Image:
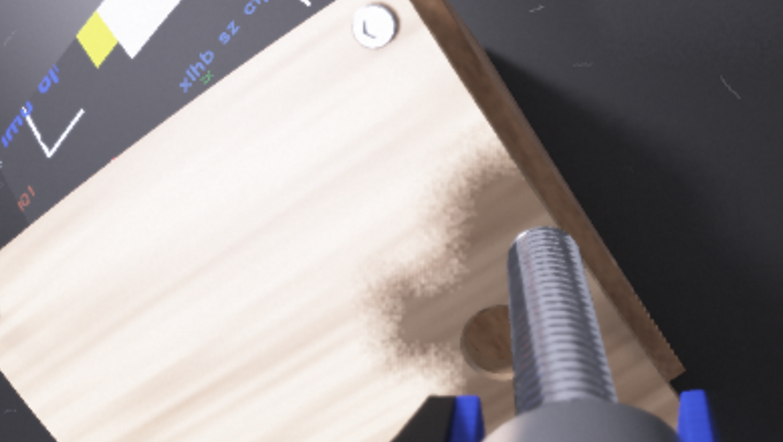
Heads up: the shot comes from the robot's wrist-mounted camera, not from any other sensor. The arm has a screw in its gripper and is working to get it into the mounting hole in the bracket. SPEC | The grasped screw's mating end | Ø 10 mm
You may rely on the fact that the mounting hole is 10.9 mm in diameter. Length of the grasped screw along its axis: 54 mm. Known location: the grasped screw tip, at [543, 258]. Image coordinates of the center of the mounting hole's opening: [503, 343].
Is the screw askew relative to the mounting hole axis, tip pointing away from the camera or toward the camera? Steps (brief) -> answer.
If it were straight, the screw would be seen about 22° from end-on
It's seen about 27° from end-on
Its tail end leans 27 - 22 = 5° away from the camera, so its tip points toward the camera
So: Toward
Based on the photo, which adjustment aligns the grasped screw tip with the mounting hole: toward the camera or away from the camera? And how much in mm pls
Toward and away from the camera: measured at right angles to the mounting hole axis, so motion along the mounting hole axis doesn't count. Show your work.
Tip at [543, 258], mounting hole at [503, 343]
Gap along the axis ≈ 3.3 mm
Pushed straight in, it lands at [541, 249]
Its miss has a component of 86.1 px toward the camera
Scale that way ≈ 6.51 px/mm
Offset = 86.1 / 6.51 = 13.2 mm
So: 13.2 mm away
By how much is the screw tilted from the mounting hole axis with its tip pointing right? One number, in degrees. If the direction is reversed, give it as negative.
3
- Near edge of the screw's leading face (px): [538, 225]
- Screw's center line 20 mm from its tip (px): [555, 338]
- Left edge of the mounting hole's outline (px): [465, 349]
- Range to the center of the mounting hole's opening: 11.2 cm
